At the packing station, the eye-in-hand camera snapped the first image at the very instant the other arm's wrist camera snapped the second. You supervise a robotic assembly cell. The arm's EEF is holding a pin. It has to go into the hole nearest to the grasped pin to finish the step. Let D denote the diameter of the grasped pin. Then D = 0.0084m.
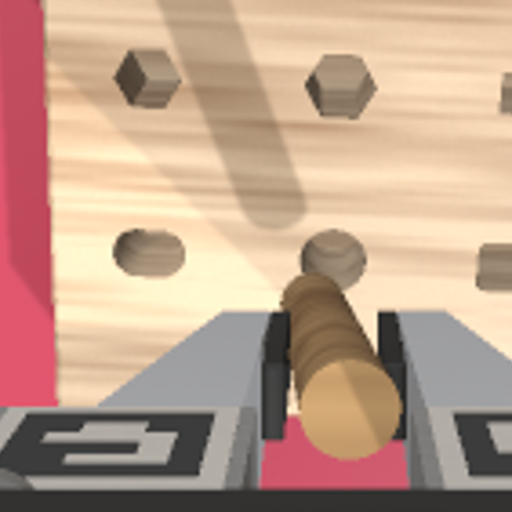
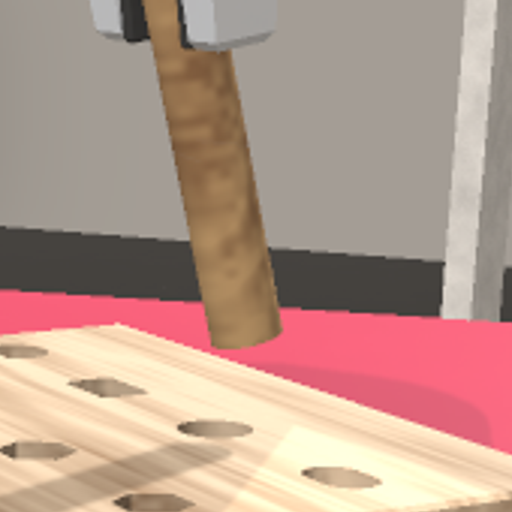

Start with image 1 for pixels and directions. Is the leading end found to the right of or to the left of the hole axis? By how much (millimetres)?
left, 3 mm

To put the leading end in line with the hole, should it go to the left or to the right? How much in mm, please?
right, 3 mm

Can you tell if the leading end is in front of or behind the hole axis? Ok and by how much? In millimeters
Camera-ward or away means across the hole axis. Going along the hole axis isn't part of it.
behind, 2 mm

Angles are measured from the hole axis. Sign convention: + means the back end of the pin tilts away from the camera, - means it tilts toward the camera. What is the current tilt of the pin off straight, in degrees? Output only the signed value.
-14

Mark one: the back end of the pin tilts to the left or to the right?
right

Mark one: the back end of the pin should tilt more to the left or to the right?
left
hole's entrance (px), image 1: (332, 261)
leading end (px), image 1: (312, 304)
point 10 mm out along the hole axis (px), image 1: (332, 286)
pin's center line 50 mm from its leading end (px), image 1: (337, 373)
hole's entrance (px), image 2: (215, 428)
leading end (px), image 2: (246, 337)
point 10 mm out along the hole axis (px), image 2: (218, 344)
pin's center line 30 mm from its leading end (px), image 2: (197, 77)
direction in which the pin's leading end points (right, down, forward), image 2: [0.23, 0.88, 0.41]
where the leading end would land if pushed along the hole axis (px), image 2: (242, 431)
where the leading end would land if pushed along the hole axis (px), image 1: (313, 275)
